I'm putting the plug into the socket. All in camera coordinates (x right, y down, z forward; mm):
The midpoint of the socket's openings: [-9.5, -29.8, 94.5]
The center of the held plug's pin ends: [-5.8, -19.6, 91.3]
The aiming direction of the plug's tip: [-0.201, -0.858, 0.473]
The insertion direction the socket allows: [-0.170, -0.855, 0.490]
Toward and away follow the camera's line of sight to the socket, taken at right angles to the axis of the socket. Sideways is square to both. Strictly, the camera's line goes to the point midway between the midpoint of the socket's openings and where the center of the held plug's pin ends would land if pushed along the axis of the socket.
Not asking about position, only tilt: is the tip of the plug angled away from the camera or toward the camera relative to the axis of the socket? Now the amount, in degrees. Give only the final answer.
toward, 1°
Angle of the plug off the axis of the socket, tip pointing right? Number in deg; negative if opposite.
-2
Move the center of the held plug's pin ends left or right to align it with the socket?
left
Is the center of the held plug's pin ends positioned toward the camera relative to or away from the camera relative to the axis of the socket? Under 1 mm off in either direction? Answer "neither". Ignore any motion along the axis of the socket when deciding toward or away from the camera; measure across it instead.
away
